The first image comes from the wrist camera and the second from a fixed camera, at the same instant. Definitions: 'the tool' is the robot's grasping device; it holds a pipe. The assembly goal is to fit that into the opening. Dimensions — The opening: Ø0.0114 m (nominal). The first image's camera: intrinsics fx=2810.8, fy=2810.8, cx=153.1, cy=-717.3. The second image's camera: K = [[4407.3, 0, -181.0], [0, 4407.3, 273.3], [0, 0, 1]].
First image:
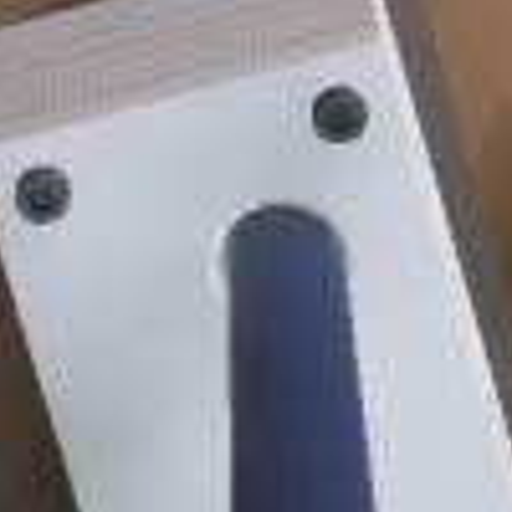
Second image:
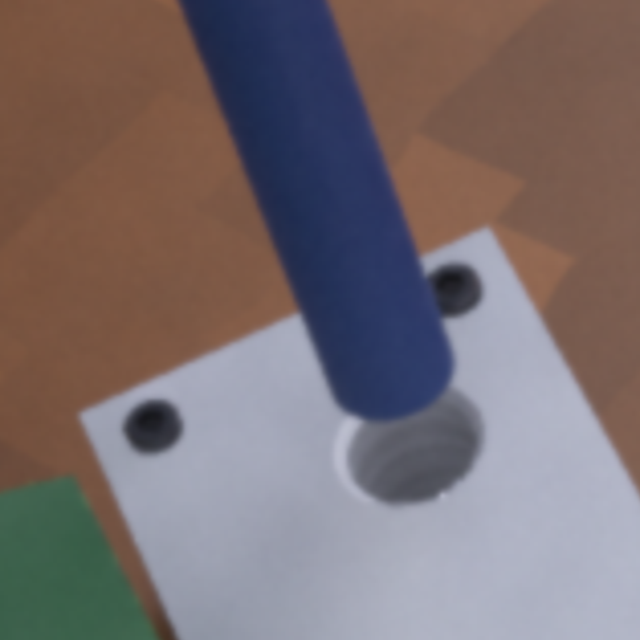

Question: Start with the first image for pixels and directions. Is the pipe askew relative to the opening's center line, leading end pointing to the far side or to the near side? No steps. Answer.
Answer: far side

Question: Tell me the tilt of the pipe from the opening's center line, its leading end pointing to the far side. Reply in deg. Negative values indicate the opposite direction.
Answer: 4

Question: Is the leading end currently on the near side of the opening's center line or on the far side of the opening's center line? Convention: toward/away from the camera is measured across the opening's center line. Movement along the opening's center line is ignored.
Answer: near side

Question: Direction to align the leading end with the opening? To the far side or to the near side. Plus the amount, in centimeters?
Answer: 0.23 cm to the far side

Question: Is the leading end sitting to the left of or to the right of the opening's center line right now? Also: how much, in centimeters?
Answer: 0.06 cm right
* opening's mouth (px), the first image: [279, 266]
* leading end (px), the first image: [286, 279]
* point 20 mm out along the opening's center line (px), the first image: [286, 376]
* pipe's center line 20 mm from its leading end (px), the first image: [293, 377]
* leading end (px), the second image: [392, 372]
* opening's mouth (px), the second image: [408, 443]
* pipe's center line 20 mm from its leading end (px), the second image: [332, 212]
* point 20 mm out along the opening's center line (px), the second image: [352, 300]
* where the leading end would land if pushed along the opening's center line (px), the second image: [411, 421]
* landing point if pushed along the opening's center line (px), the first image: [284, 243]
